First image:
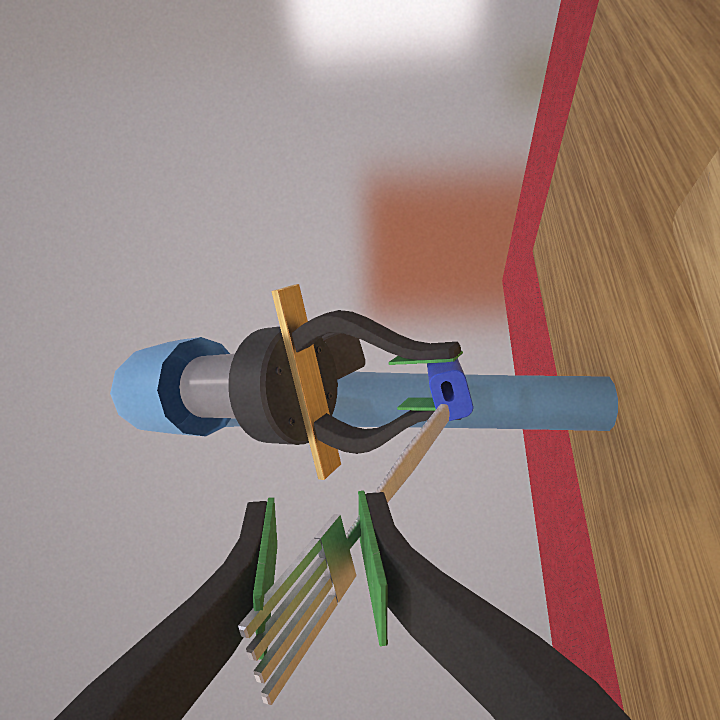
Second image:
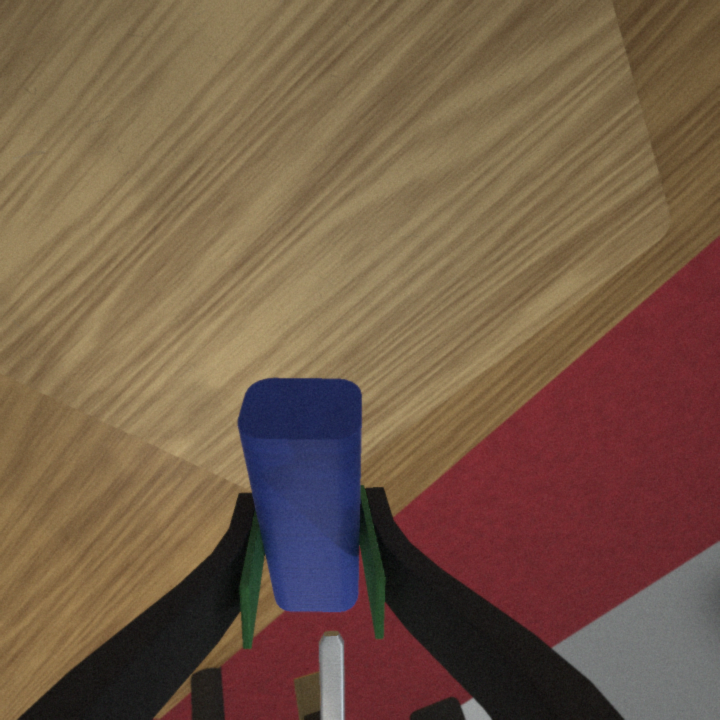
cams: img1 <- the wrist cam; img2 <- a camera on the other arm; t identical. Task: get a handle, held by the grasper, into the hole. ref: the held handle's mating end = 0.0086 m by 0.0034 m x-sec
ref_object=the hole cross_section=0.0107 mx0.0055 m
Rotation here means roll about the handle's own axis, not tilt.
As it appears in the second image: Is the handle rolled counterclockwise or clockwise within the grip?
Clockwise

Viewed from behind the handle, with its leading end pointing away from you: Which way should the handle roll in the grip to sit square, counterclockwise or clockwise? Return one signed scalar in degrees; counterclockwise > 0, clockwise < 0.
-14

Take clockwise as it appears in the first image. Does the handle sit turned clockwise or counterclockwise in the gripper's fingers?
Counterclockwise
